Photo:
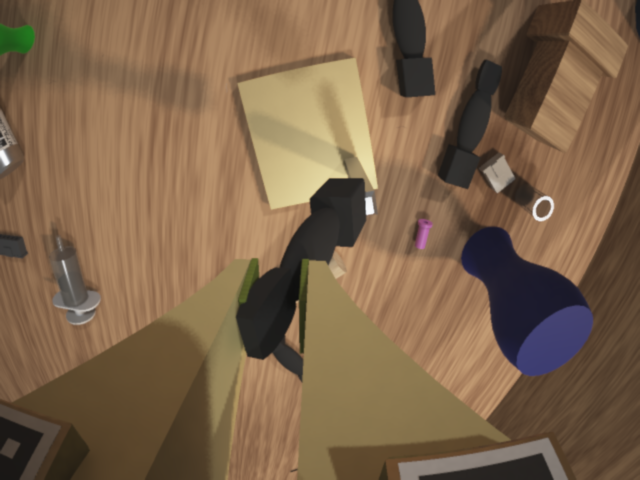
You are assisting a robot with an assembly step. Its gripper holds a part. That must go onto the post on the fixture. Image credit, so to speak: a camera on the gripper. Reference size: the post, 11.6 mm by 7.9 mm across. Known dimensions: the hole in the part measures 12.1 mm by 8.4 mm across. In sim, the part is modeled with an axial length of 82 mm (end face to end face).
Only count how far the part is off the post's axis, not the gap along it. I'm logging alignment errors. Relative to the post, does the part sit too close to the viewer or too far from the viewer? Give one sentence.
It sits too close to the viewer.
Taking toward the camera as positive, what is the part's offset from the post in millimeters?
10.7 mm
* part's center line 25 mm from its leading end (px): (329, 225)
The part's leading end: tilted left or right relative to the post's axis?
right
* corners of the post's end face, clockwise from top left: (362, 198), (371, 197), (373, 213), (365, 214)
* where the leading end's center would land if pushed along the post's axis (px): (345, 189)
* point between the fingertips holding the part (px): (281, 283)
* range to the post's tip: 15.5 cm
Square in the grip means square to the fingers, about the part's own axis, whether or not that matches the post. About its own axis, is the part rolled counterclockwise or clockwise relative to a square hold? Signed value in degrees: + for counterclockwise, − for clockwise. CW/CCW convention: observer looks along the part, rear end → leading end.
7
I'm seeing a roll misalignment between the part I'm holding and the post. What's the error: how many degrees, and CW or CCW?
6° CW
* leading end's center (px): (347, 199)
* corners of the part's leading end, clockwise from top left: (328, 177), (364, 177), (366, 221), (332, 220)
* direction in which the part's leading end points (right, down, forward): [0.31, -0.44, 0.84]
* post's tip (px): (368, 206)
